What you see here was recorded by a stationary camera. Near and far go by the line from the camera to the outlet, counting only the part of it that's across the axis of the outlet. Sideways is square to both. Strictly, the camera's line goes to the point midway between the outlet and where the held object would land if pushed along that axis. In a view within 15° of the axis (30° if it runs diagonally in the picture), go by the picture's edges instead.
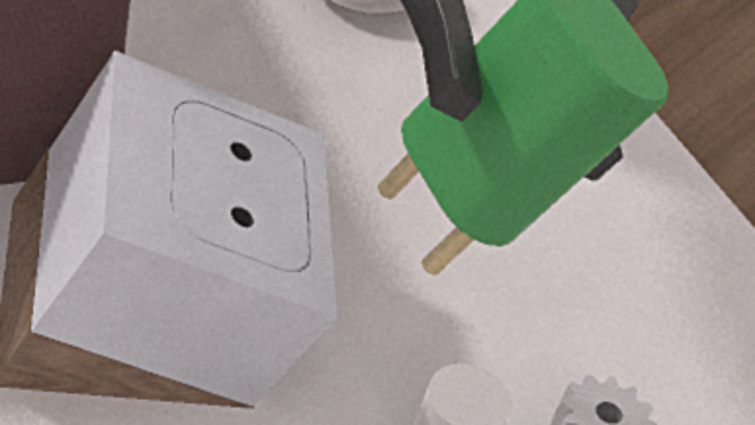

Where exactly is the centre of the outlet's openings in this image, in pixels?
(241, 183)
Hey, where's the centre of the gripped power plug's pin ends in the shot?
(406, 229)
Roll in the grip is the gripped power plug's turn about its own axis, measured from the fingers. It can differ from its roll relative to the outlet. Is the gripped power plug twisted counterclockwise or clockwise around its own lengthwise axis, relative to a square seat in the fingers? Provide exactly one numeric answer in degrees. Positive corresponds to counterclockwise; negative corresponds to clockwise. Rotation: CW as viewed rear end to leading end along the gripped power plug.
29.2
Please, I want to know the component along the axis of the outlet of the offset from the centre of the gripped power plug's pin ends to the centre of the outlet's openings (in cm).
1.24
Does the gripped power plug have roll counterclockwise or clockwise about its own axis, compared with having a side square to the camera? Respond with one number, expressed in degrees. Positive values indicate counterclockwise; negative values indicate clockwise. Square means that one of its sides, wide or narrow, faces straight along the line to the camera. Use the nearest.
-25.3
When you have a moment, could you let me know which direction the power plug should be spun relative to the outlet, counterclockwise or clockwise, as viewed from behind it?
Clockwise
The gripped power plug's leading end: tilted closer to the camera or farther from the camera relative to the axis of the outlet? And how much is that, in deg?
1.2° closer
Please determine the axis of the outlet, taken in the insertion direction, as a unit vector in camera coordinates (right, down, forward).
[-0.44, 0.62, 0.65]
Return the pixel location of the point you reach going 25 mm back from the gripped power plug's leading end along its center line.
(482, 154)
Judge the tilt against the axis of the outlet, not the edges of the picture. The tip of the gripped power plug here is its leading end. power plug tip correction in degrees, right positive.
1.8
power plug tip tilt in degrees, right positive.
-1.8
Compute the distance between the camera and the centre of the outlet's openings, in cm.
33.1 cm
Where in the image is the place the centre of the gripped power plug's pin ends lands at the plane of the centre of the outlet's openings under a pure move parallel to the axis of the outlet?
(373, 264)
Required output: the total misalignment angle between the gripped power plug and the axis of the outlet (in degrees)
2.2
